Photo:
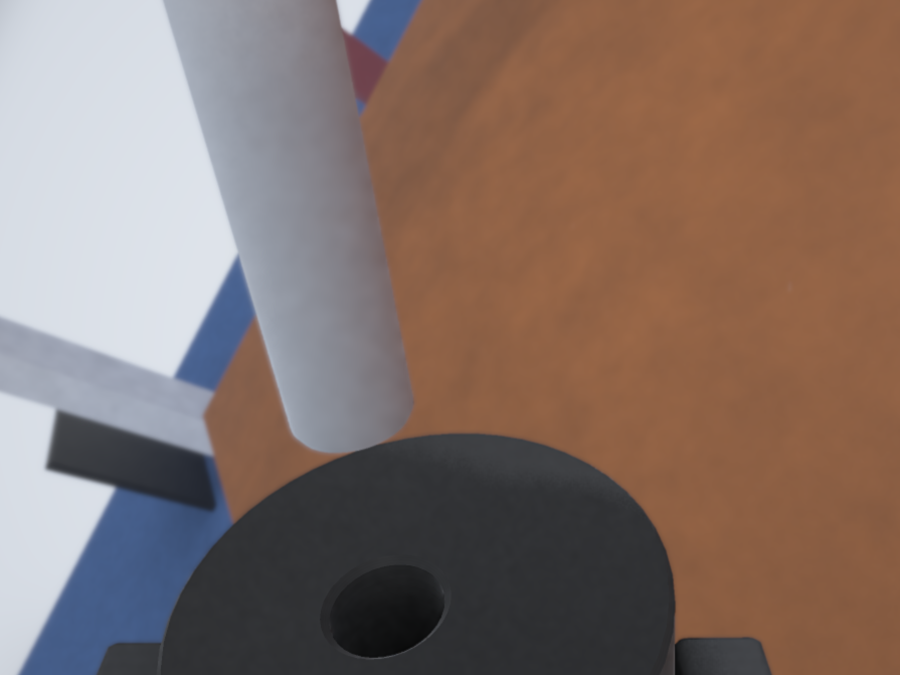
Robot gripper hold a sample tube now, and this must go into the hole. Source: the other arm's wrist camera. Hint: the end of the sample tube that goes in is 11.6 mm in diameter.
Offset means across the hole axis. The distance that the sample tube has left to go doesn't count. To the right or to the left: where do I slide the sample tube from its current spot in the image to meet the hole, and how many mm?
To the left, 1.4 mm
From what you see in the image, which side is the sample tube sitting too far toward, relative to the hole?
The right
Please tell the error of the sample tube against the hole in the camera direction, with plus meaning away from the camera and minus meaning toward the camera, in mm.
+2.9 mm
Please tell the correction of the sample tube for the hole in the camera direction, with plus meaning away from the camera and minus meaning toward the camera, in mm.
-2.9 mm
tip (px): (354, 420)
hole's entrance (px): (385, 602)
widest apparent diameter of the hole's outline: 120 px
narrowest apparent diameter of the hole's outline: 86 px
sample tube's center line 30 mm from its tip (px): (270, 76)
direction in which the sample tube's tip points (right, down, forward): [0.13, 0.88, 0.45]
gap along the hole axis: 20.3 mm
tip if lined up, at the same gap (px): (344, 439)
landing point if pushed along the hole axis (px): (393, 579)
